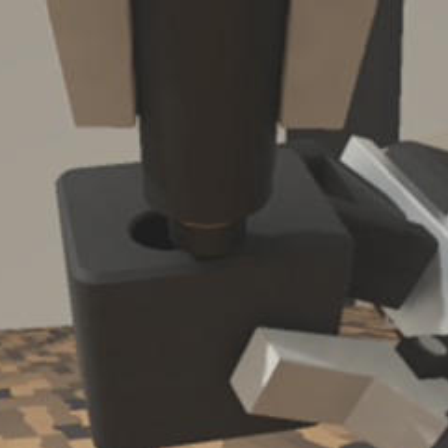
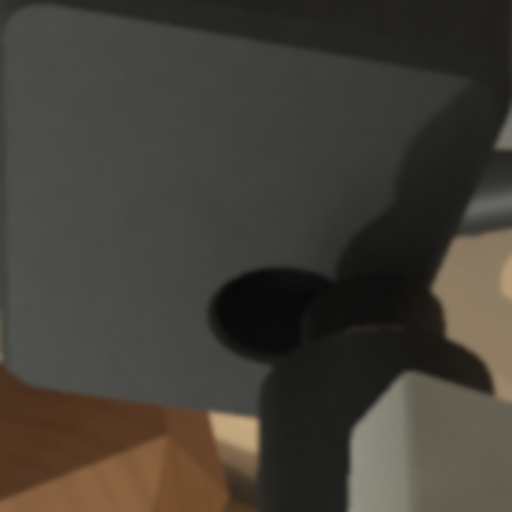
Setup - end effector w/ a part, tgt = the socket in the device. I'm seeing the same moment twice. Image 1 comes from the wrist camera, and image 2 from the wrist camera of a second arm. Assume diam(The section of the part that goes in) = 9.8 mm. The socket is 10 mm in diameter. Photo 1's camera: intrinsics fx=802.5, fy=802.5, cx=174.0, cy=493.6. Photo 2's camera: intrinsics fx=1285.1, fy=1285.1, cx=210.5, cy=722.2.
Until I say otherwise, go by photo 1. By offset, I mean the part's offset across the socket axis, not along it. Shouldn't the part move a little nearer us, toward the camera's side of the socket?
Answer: No

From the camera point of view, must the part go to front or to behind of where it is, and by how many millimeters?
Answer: To behind, 4.8 mm

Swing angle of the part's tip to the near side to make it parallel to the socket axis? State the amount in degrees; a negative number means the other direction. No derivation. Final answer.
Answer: 3.7

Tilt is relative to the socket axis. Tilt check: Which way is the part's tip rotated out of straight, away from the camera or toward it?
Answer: The tip is rotated 3.7° away from the camera.
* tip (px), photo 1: [207, 234]
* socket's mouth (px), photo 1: [168, 228]
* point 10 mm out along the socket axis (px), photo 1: [167, 154]
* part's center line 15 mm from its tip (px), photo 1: [208, 118]
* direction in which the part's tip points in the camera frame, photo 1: [0.03, 0.62, 0.78]
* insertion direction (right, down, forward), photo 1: [0.01, 0.67, 0.74]
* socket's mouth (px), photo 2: [283, 319]
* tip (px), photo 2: [373, 317]
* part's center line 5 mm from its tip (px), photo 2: [374, 379]
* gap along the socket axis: 1.8 mm
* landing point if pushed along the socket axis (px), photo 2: [374, 295]
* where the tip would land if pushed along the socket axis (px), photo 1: [207, 247]
